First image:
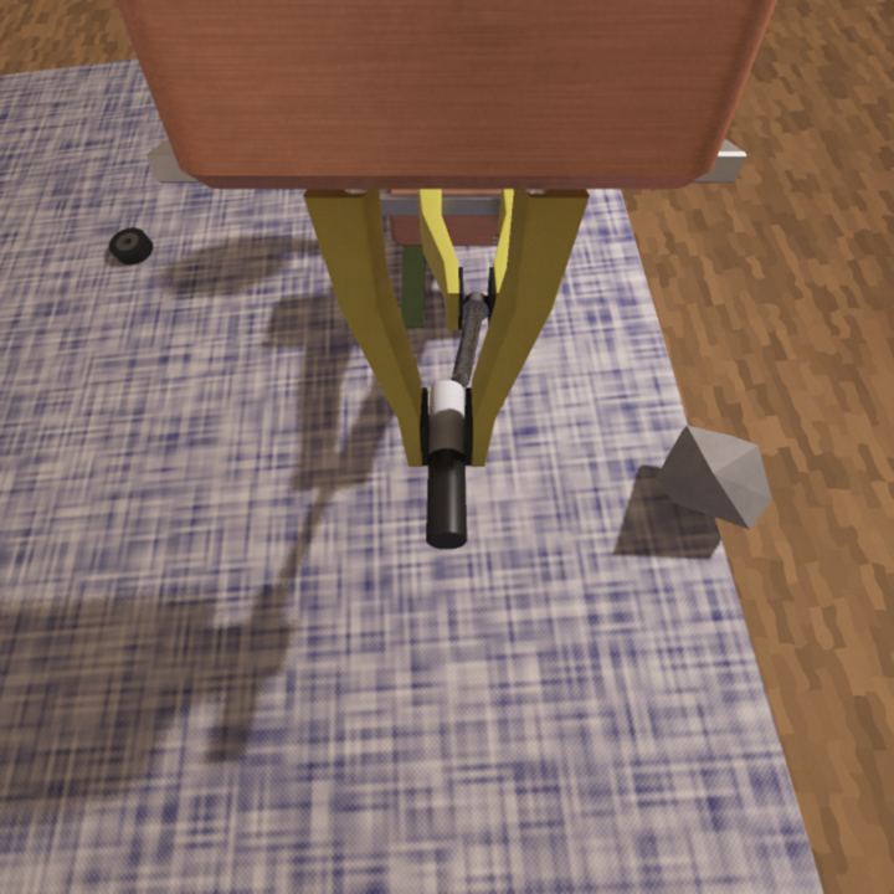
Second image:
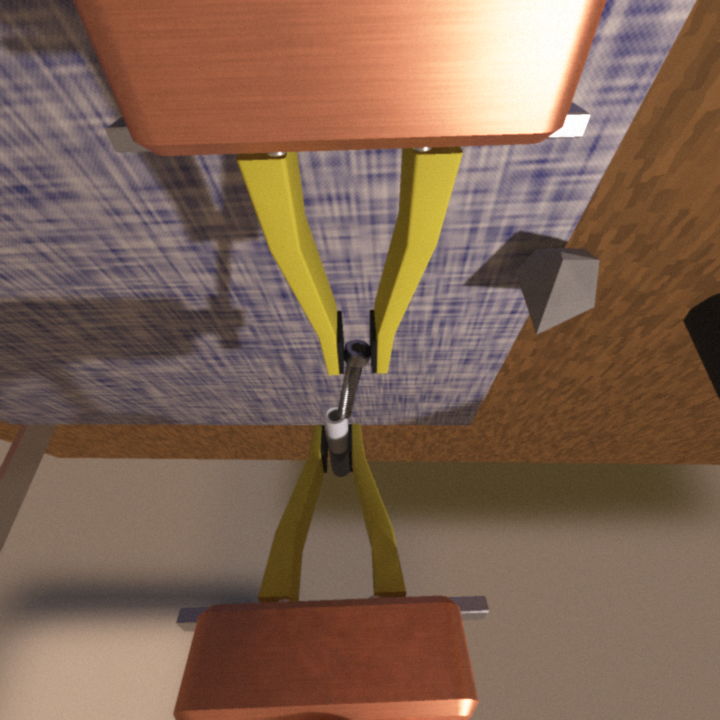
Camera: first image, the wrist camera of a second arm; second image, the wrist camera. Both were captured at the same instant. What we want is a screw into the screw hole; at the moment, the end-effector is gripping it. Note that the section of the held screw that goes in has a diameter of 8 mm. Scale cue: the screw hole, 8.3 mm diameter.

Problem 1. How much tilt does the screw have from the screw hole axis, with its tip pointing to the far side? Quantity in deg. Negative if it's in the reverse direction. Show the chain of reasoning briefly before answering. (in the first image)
Tip at x=460, y=381
50 mm back along its center line: x=476, y=304
If it were straight, that would be at x=458, y=303
The difference has a component of 0.8 px to the far side
At about 1.77 px/mm, that's 0.8 / 1.77 = 0.5 mm
Its tail end leans asin(0.5 / 50) = 1° that way, so its tip points to the near side
=> -1

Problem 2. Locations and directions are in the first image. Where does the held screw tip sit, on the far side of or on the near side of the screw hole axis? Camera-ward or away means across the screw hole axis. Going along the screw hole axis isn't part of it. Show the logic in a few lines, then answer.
The first image: tip at x=460, y=381, screw hole at x=446, y=391
The second image: tip at x=344, y=413, screw hole at x=334, y=414
Let g be the gap along the axis, d the offset away from the first image's camera, and s the offset to the right in the first image
s ≈ 5.5 mm
In the first image it looks 3.8 mm out along the axis: 0.74 g - 0.67 d + 0.01 s = 3.8
In the second image it looks -0.3 mm out along the axis: 0.57 g + 0.82 d - 0.11 s = -0.3
Solving: g = 3.3 mm, d = -1.9 mm
=> near side

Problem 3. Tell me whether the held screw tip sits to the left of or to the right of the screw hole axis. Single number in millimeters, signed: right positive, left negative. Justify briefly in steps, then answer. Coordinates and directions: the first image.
Tip at x=460, y=381, screw hole at x=446, y=391
Gap along the axis ≈ 3.3 mm
Pushed straight in, it lands at x=460, y=387
Its miss has a component of 13.6 px right
Scale that way ≈ 2.48 px/mm
Offset = 13.6 / 2.48 = 5.5 mm
=> 5.5
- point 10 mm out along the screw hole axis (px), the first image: x=446, y=373
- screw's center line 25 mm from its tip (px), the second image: x=350, y=385
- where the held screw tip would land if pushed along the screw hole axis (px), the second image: x=344, y=416

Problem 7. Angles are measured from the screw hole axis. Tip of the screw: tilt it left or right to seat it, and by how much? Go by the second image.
Right by 10°

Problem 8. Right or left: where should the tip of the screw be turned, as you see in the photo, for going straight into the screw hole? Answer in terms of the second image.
right
